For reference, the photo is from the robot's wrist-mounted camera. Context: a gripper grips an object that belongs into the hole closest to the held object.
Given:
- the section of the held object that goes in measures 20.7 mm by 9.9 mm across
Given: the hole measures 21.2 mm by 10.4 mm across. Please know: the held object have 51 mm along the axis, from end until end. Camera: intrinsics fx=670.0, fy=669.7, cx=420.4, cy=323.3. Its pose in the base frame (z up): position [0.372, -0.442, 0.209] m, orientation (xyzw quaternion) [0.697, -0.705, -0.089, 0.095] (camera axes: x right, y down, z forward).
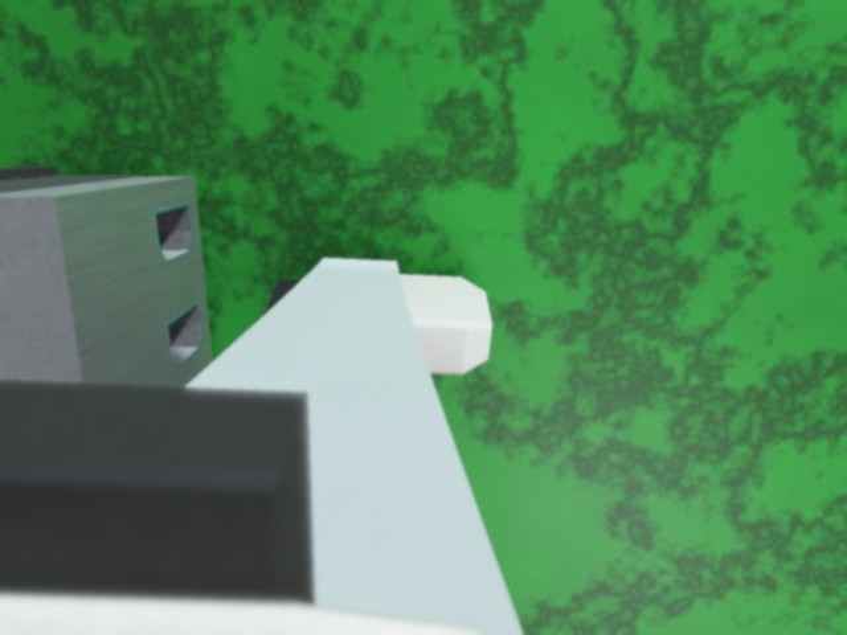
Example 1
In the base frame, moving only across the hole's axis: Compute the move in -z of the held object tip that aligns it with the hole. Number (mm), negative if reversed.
-3
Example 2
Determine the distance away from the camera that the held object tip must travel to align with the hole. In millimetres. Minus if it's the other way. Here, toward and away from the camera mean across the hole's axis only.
-2
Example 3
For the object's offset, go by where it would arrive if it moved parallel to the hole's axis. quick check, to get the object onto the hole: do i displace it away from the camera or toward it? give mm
toward the camera, 2 mm
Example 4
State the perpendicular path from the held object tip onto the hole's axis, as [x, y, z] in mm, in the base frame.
[-3.8, 0.0, 2.6]
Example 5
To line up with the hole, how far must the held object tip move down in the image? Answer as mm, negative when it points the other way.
4
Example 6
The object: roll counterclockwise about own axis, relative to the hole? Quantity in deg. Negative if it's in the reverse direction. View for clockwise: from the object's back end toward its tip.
13
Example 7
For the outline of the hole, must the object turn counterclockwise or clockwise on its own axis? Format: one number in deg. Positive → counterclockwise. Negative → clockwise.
-13
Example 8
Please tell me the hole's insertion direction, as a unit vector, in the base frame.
[0.00, 1.00, 0.00]
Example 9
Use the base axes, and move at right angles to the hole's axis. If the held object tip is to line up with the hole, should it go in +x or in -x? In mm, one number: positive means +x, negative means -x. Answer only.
-4
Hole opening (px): [186, 335]
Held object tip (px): [271, 315]
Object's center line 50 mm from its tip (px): [481, 324]
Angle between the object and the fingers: 90°
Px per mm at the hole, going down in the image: 4.2
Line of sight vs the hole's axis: 71°
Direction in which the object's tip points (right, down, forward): [-1.00, -0.04, -0.03]
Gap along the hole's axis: 20 mm
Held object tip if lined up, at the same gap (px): [270, 333]
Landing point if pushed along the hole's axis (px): [188, 316]
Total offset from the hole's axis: 5 mm
